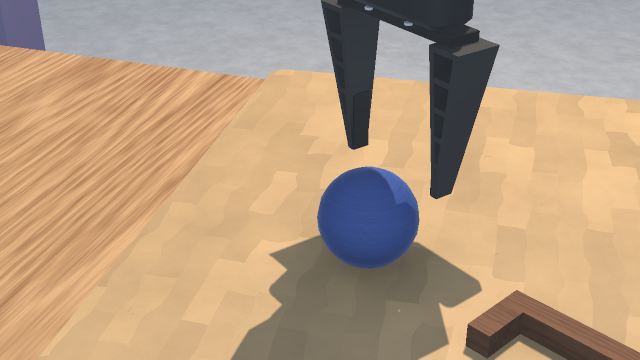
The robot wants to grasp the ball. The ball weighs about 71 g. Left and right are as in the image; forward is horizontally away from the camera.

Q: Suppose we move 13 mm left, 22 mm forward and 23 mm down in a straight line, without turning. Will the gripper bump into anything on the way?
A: Yes.
